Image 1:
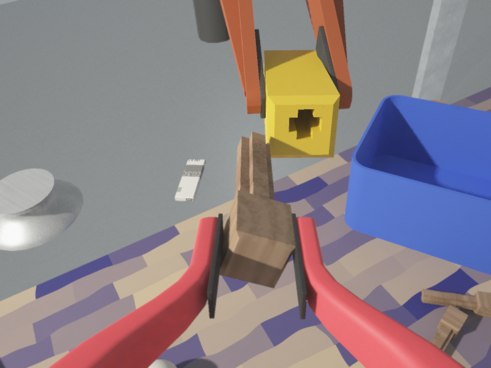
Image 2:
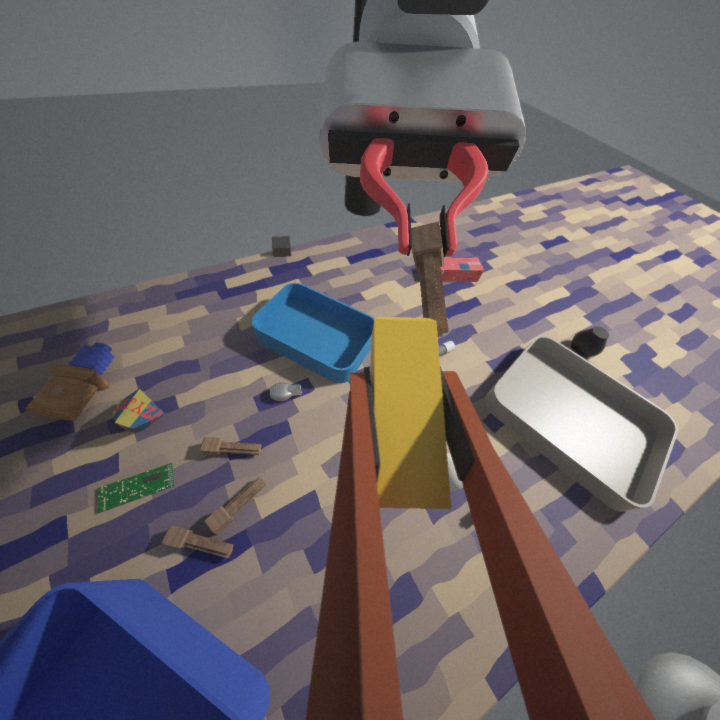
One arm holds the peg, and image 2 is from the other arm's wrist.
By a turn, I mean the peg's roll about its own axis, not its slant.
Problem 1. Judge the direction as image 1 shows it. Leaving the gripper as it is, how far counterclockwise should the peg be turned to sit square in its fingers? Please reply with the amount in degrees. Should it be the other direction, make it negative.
20
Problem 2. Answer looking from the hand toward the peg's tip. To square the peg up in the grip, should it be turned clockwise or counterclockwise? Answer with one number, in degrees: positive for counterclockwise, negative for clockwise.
20
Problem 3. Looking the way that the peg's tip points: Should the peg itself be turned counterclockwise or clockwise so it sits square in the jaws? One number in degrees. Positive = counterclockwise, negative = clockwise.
20
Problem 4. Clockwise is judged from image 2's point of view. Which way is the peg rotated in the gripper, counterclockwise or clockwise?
Counterclockwise
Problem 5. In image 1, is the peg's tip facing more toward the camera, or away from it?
Away
